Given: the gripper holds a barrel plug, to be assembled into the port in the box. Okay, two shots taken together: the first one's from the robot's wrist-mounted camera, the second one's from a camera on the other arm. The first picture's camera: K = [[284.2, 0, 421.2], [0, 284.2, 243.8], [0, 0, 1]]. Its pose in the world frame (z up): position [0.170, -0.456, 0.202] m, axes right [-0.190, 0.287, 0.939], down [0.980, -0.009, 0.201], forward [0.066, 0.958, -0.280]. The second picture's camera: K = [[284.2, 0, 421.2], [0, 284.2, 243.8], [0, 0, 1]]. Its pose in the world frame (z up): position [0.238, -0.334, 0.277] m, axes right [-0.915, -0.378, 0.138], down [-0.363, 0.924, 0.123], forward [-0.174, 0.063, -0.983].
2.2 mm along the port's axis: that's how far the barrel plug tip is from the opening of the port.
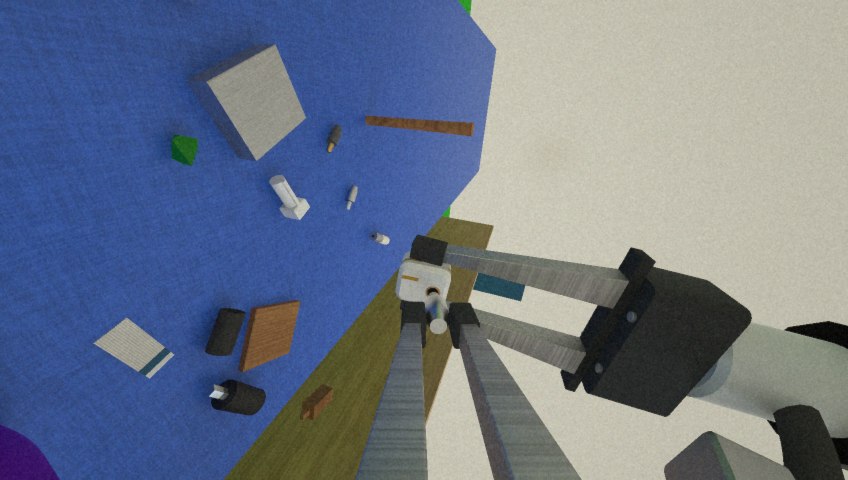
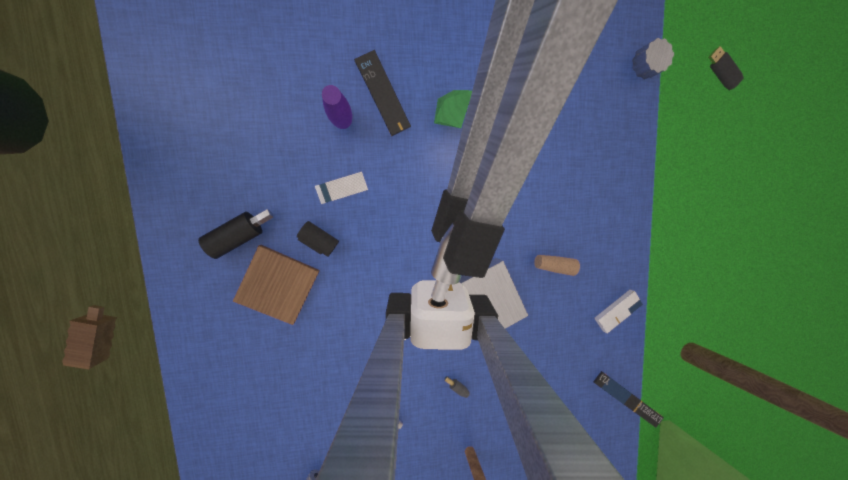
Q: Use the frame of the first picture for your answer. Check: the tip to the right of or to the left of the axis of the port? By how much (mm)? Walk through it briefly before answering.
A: Tip at (433, 296), port at (432, 292)
Gap along the axis ≈ 2.2 mm
Pushed straight in, it lands at (433, 293)
Its miss has a component of 1.0 px right
Scale that way ≈ 1.86 px/mm
Offset = 1.0 / 1.86 = 0.5 mm
Final answer: 0.5 mm right

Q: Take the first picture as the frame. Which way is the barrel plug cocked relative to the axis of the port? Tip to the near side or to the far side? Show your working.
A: If it were straight, the barrel plug would be seen about 35° from end-on
It's seen about 24° from end-on
Its back end leans 35 - 24 = 11° to the near side, so its tip points to the far side
Final answer: Far side

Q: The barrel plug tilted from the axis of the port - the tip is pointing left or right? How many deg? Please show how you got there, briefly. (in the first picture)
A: Tip at (433, 296)
30 mm back along its center line: (438, 324)
If it were straight, that would be at (429, 336)
The difference has a component of 7.2 px right
At about 2.32 px/mm, that's 7.2 / 2.32 = 3.1 mm
Its back end leans asin(3.1 / 30) = 6° that way, so its tip points left
Final answer: 6° left
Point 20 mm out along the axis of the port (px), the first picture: (430, 316)
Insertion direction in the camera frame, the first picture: [0.09, -0.42, 0.90]
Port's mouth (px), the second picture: (438, 302)
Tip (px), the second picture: (437, 298)
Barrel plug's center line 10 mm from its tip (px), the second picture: (444, 277)
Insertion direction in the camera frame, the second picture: [-0.04, 0.93, 0.37]
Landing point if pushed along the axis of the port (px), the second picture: (436, 303)

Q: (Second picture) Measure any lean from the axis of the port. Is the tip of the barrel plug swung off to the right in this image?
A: No.
